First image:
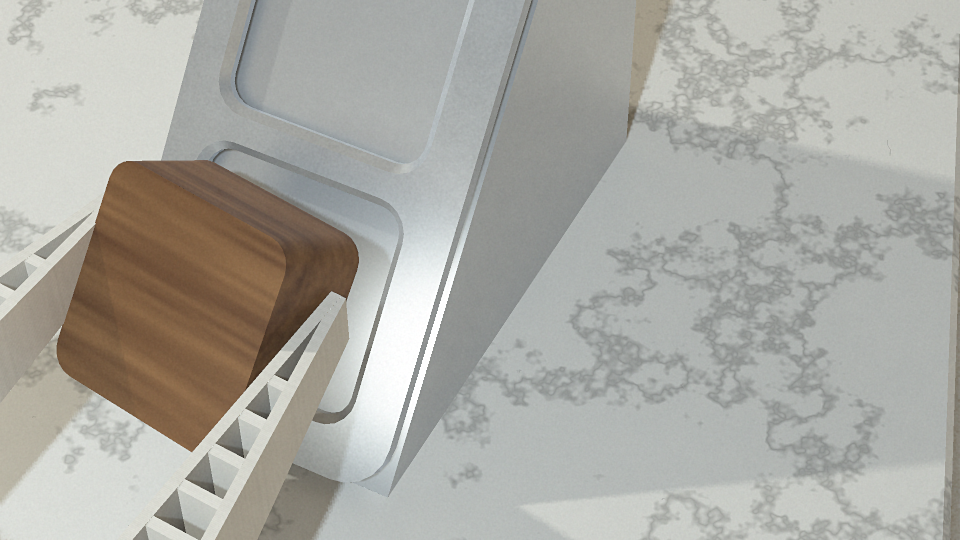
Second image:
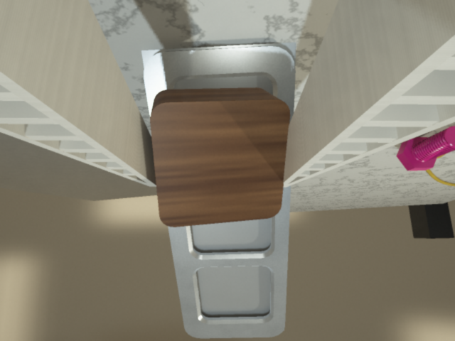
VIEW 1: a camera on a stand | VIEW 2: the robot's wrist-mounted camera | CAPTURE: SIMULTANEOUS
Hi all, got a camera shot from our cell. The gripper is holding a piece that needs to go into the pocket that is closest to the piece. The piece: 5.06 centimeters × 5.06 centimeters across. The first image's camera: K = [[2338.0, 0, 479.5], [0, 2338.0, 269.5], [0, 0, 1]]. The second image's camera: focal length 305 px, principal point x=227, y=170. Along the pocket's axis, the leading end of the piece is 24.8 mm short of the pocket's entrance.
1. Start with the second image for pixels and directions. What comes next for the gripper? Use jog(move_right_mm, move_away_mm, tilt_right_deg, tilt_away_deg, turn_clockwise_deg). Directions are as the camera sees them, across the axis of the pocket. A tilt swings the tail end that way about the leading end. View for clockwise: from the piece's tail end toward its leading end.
jog(4.4, -1.0, -11, 2, -4)
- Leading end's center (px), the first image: x=242, y=301
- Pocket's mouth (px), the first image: x=274, y=282
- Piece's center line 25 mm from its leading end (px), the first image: x=170, y=308
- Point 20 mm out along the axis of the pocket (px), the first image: x=235, y=292
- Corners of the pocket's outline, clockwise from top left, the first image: x=208, y=141, x=402, y=215, x=340, y=423, x=153, y=345
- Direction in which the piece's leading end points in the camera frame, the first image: [0.53, -0.05, 0.85]
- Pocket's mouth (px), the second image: x=224, y=127
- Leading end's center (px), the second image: x=213, y=144
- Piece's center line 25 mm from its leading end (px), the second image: x=222, y=166
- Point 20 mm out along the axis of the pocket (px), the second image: x=223, y=140
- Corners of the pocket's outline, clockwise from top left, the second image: x=170, y=80, x=273, y=75, x=272, y=169, x=182, y=172
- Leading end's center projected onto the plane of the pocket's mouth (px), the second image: x=216, y=128
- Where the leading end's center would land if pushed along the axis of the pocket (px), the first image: x=291, y=288
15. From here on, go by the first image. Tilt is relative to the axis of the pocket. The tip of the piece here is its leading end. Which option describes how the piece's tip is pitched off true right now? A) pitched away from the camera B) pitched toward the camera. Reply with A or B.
B
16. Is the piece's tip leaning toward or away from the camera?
It's leaning toward the camera.
